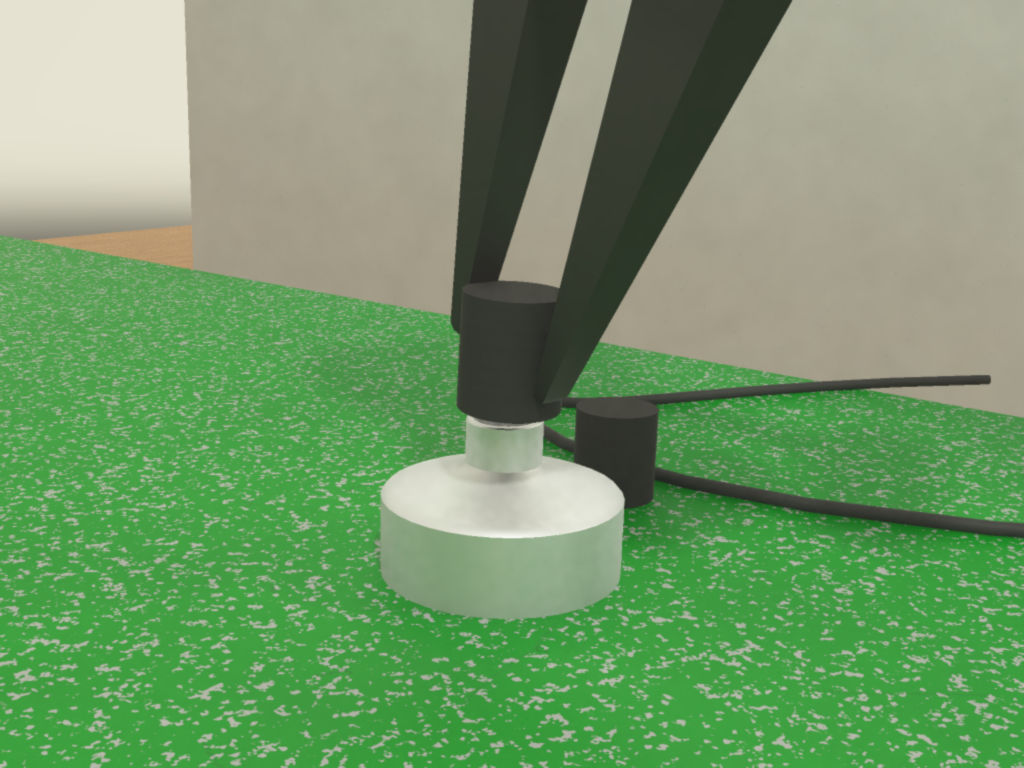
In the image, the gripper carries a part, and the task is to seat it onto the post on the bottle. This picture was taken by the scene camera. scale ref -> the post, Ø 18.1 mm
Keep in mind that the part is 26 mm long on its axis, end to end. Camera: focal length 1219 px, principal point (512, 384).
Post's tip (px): (505, 417)
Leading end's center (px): (508, 407)
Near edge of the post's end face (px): (504, 428)
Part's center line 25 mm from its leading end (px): (515, 295)
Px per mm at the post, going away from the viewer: 1.2
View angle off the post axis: 74.3°
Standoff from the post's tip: 0.0068 m
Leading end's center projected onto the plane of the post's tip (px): (507, 438)
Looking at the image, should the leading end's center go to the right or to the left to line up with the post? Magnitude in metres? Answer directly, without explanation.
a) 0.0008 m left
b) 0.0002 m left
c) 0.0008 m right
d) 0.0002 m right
a
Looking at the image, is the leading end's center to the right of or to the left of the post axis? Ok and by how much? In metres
Right, 0.0008 m
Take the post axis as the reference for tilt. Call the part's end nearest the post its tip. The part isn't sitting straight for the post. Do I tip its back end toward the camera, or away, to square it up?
Away
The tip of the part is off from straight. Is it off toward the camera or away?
away
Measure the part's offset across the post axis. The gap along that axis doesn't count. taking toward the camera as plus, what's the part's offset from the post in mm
+16.2 mm
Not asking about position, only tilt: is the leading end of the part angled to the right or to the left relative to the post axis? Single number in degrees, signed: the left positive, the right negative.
+1.6
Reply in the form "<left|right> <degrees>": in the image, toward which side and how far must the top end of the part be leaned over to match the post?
left 1.6
